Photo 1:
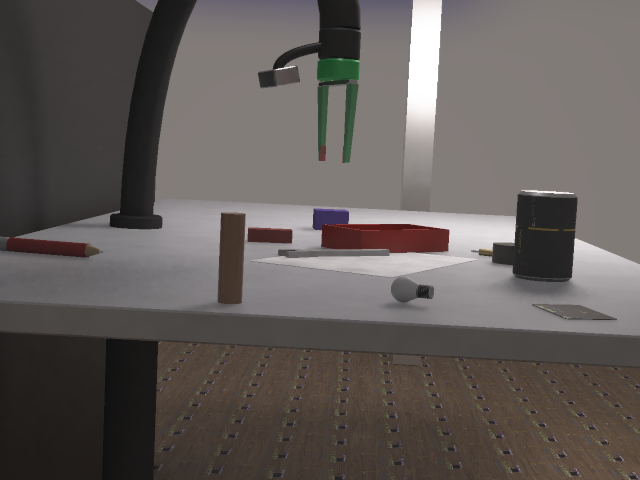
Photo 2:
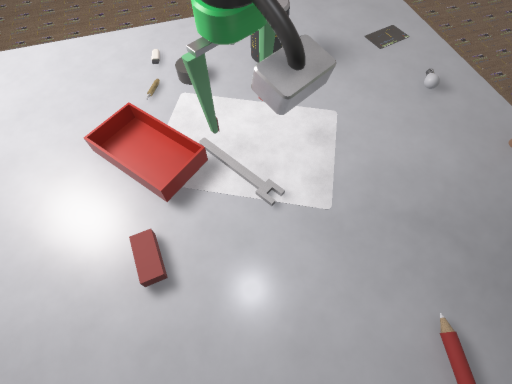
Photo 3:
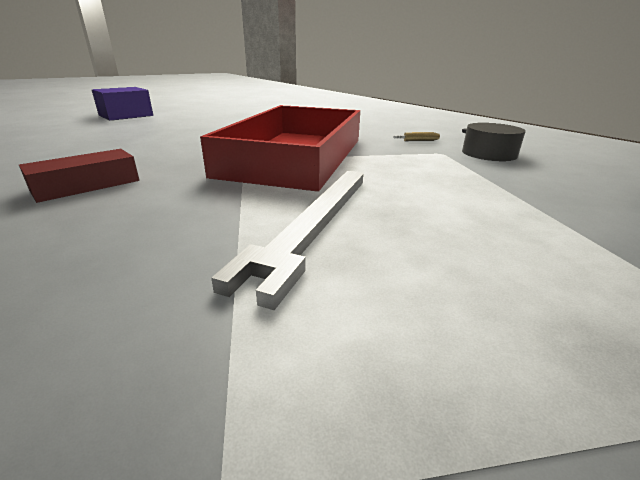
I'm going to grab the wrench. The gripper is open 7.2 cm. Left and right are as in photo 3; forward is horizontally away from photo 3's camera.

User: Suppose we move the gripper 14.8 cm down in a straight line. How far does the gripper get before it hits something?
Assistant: About 13.3 cm
